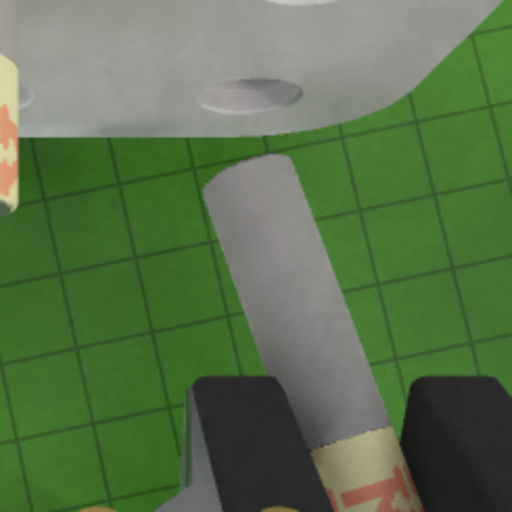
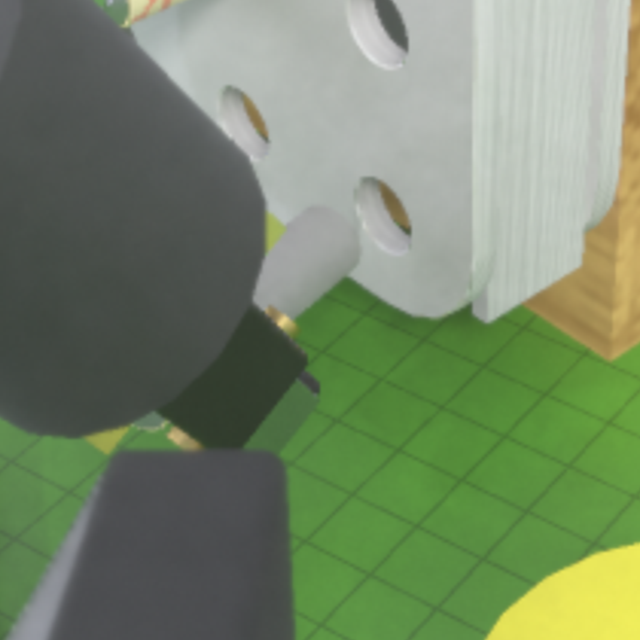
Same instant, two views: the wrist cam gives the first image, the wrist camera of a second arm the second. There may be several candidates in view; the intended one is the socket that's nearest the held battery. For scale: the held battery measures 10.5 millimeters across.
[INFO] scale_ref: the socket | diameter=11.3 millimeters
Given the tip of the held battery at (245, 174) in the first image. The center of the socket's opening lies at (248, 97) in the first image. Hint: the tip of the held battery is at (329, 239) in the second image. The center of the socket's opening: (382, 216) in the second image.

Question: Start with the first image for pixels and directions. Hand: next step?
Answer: Tilt the held battery's tail end 18 degrees to the left and 4 degrees away from the viewer, pivoting on its tip. Shift the held battery 1 mm to the right and 1 mm away from the viewer. Then push it straight in.
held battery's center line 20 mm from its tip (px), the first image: (305, 338)
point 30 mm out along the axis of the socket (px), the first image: (253, 357)
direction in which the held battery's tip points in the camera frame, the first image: [-0.29, -0.94, 0.20]
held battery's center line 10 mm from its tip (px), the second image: (289, 271)
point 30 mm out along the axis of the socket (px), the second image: (212, 311)
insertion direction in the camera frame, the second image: [0.72, -0.47, 0.52]
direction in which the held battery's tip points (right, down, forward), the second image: [0.48, -0.49, 0.73]
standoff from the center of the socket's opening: 9 mm
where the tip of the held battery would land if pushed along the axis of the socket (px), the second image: (379, 211)
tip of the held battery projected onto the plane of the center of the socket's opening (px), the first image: (244, 95)
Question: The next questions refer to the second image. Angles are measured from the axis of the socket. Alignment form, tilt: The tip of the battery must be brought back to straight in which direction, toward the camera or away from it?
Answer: The tip must be brought back 17° toward the camera.
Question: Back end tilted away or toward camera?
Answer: toward
